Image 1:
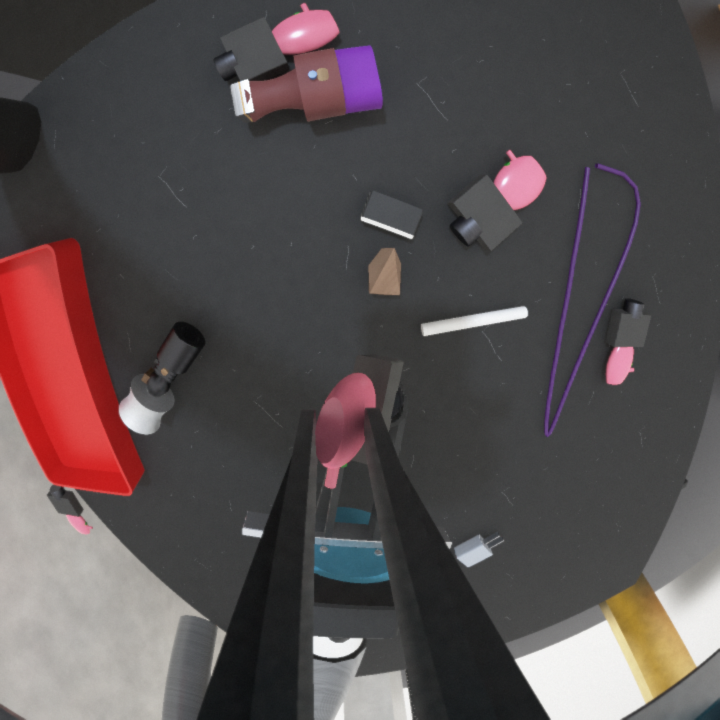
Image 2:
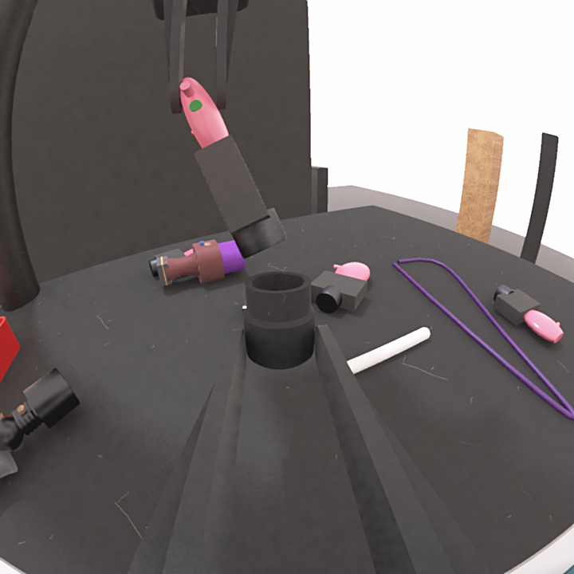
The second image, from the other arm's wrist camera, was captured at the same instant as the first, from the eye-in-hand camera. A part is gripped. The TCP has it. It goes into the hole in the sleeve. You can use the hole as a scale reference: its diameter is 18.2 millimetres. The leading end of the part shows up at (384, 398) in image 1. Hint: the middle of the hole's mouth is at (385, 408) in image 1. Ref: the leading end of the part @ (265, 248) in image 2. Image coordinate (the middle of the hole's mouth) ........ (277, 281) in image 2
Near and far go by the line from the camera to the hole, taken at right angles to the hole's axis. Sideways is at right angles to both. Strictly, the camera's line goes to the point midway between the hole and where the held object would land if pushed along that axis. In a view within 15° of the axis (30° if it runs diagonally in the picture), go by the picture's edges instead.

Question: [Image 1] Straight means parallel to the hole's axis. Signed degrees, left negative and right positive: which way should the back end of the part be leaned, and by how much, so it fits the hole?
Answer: +13.4°

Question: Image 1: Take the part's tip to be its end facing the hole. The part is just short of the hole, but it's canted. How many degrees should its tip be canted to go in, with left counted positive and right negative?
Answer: +13.4°

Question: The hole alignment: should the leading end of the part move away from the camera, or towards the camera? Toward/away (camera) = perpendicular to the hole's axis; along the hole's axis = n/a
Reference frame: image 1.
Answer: away

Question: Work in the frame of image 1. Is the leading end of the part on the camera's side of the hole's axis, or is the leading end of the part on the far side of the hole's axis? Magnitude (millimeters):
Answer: camera's side, 9 mm

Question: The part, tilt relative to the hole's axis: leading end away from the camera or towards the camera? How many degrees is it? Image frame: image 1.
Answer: away, 21.9 degrees

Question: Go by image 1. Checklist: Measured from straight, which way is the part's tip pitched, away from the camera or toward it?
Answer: The tip is pitched 21.9° away from the camera.
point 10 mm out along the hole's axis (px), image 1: (388, 416)
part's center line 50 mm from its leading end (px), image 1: (353, 417)
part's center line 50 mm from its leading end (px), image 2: (210, 131)
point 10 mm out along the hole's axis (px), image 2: (276, 252)
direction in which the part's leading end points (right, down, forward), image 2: [0.42, 0.89, 0.16]
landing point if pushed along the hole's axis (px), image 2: (266, 274)
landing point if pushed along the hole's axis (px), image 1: (381, 391)

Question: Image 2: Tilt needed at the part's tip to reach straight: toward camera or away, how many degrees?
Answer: Away, 11.3°

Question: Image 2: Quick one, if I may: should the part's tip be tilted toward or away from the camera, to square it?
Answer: Away

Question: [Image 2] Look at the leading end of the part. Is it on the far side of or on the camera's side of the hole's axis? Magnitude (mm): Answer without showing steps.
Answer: far side, 8 mm

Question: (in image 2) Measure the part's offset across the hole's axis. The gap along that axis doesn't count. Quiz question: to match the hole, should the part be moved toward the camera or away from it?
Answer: Toward it
